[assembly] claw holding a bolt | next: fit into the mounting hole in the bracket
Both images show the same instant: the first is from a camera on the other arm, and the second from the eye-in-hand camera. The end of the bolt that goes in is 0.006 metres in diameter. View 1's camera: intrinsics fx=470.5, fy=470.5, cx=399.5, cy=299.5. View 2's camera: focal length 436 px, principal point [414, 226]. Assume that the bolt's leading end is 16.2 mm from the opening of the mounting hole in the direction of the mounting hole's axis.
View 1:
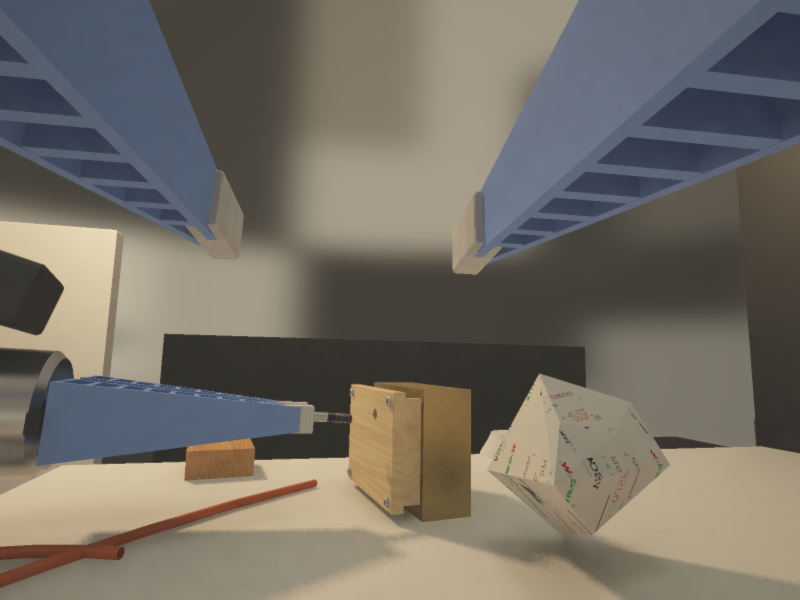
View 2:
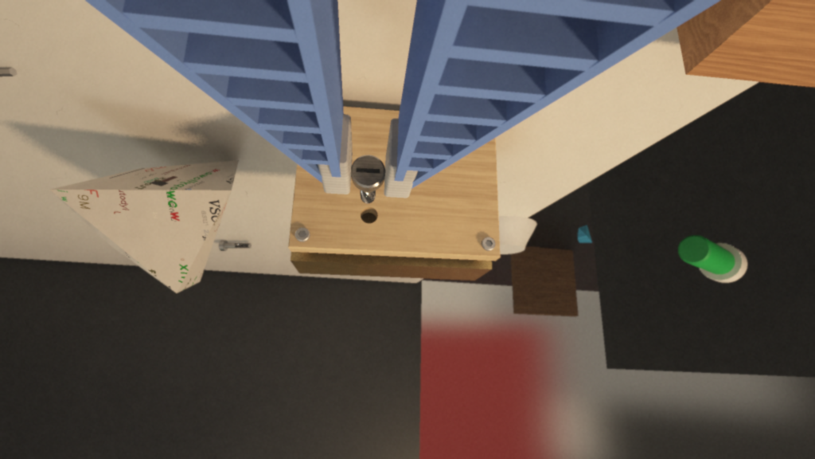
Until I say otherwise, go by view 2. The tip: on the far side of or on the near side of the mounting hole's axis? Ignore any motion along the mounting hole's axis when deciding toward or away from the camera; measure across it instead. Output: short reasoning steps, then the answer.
View 2: tip at [367, 196], mounting hole at [369, 215]
View 1: tip at [351, 418], mounting hole at [375, 414]
Let g be the gap along the axis, d the offset away from view 2's camera, and s the offset to the right in view 2
s ≈ -1.0 mm
In view 2 it looks 7.3 mm out along the axis: 0.31 g + 0.95 d + 0.01 s = 7.3
In view 1 it looks 15.1 mm out along the axis: 0.95 g + 0.04 d + 0.32 s = 15.1
Solving: g = 16.1 mm, d = 2.4 mm
So: far side
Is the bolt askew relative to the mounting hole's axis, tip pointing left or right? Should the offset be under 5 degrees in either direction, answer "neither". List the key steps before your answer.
Tip at [367, 196]
30 mm back along its center line: [368, 172]
If it were straight, that would be at [369, 165]
The difference has a component of 1.1 px left
At about 3.03 px/mm, that's 1.1 / 3.03 = 0.4 mm
Its tail end leans asin(0.4 / 30) = 1° that way, so its tip points right
So: neither
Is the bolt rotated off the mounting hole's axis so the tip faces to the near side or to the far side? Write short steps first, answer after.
If it were straight, the bolt would be seen about 20° from end-on
It's seen about 15° from end-on
Its tail end leans 20 - 15 = 5° to the near side, so its tip points to the far side
So: far side
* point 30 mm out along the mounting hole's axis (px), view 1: [329, 415]
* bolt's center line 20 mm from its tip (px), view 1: [319, 416]
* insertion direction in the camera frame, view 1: [0.93, 0.07, 0.36]
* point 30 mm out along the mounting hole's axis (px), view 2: [371, 189]
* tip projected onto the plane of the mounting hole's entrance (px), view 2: [367, 209]
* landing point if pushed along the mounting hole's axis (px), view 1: [375, 418]
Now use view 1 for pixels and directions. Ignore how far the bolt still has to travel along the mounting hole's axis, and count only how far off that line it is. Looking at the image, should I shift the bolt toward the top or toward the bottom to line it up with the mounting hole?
Shift it toward the top of the image.
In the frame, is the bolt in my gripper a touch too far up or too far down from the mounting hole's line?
down
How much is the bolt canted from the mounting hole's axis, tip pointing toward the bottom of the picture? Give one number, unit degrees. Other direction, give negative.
5
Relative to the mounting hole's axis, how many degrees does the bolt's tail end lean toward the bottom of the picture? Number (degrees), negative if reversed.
-5
